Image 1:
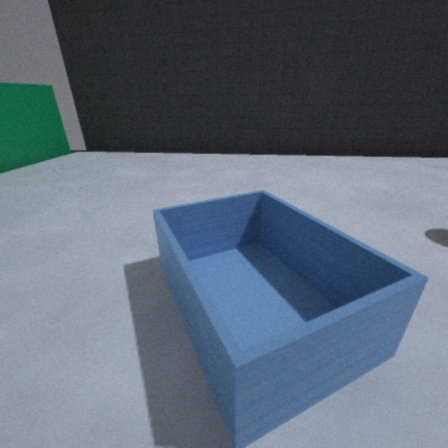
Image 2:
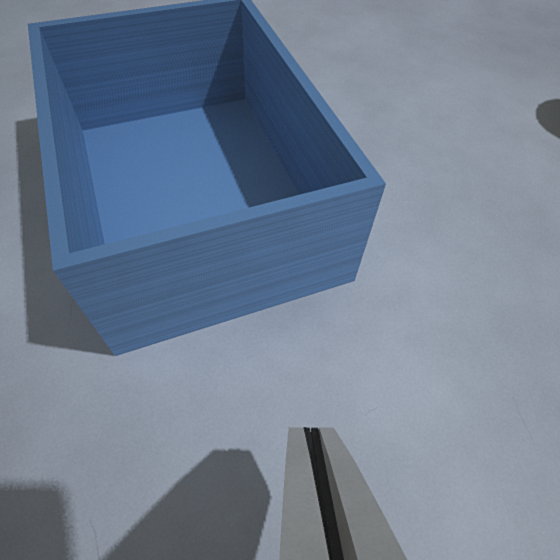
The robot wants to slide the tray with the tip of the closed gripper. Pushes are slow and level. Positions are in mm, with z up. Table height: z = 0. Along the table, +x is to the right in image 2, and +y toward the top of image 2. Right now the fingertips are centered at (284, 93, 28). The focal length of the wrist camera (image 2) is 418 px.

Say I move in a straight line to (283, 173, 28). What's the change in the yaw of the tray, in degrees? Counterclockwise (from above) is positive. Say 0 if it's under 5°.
12

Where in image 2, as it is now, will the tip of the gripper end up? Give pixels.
(295, 204)

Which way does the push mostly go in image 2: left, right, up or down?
up

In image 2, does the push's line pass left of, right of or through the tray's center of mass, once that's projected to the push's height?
Right of it

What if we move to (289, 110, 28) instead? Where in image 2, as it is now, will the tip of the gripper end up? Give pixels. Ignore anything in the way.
(324, 385)

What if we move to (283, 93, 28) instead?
(304, 455)
